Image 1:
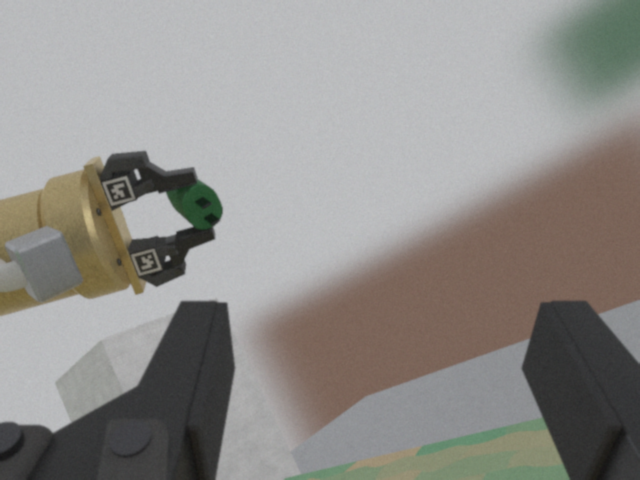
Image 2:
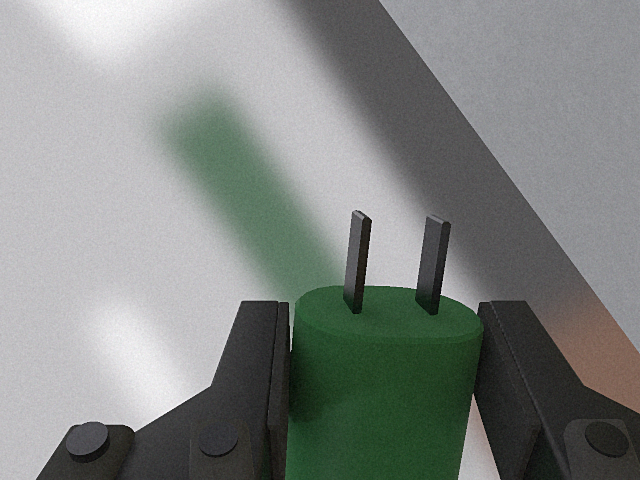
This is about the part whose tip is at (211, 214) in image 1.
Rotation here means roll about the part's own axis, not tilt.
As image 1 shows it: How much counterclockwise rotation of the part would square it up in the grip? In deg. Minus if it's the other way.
-11
